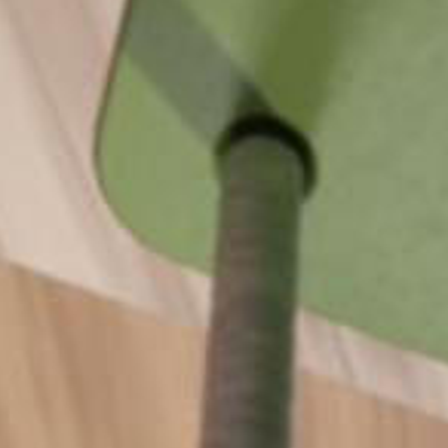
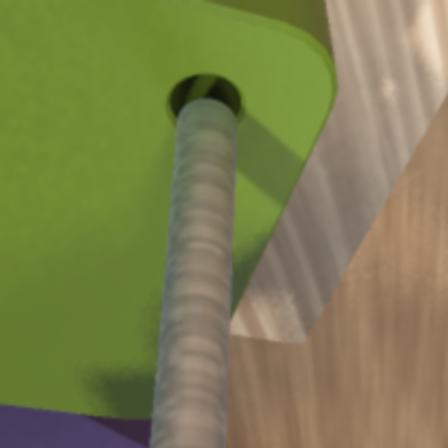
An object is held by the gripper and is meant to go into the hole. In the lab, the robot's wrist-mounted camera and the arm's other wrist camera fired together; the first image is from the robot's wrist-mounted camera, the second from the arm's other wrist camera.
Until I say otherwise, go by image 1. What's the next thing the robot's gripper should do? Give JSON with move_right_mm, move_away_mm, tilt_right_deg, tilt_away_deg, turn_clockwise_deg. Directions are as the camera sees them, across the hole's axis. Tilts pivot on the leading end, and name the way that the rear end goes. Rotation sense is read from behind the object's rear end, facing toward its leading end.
{"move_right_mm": 0.2, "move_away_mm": 0.5, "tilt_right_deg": -7, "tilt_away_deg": -6, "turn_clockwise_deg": 0}
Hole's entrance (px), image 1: (265, 165)
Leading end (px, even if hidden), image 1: (261, 169)
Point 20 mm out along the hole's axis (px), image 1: (225, 310)
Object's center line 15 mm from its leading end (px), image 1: (253, 305)
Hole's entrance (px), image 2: (206, 106)
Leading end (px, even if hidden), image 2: (207, 123)
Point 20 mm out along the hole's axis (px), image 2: (219, 265)
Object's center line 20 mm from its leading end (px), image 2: (199, 261)
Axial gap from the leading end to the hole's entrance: 0.0017 m
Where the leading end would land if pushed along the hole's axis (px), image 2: (206, 110)
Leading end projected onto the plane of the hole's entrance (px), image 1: (265, 158)
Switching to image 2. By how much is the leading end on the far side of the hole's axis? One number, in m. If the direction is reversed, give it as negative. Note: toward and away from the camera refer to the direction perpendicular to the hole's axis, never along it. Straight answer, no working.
0.0005
